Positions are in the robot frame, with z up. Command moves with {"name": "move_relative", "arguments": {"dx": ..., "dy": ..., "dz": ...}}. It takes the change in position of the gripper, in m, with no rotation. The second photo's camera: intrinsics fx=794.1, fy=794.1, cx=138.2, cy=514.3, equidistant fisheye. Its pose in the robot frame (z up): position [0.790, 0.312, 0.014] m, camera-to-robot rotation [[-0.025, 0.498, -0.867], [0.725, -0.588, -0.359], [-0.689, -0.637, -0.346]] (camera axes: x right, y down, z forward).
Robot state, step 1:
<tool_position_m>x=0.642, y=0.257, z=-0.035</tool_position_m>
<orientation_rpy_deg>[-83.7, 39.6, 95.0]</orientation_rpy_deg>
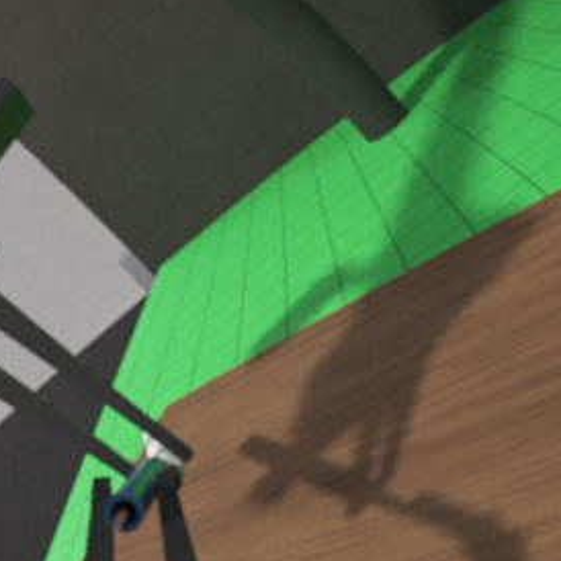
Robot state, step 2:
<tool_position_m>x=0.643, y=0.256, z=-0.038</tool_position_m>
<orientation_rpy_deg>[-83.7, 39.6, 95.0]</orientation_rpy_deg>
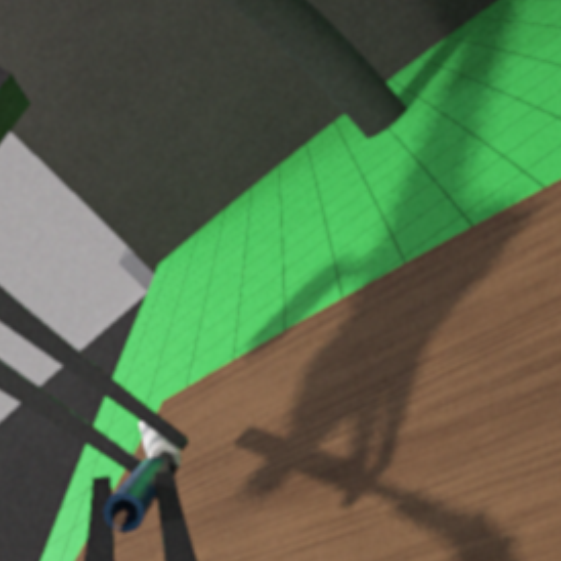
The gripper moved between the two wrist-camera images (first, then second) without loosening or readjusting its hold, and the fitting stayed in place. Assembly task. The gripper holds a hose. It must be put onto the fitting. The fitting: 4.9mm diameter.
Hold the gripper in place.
{"name": "move_relative", "arguments": {"dx": 0.000, "dy": 0.000, "dz": 0.000}}
